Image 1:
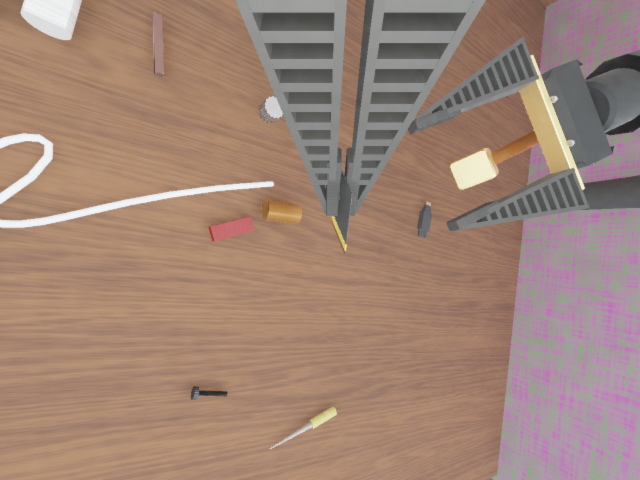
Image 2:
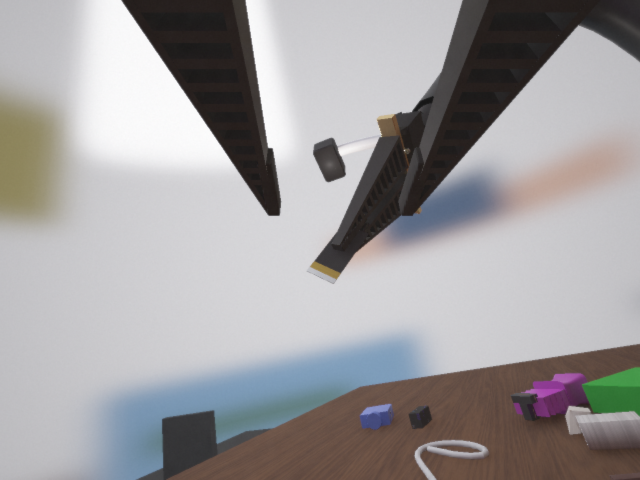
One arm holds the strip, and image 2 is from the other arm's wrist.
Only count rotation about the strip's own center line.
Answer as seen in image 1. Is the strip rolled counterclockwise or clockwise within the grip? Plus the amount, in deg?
counterclockwise, 17 deg

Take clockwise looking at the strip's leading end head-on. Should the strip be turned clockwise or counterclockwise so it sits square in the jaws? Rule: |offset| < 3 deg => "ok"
counterclockwise

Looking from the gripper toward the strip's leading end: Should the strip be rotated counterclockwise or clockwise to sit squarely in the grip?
clockwise

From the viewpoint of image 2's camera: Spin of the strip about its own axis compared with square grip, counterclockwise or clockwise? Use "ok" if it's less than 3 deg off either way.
clockwise
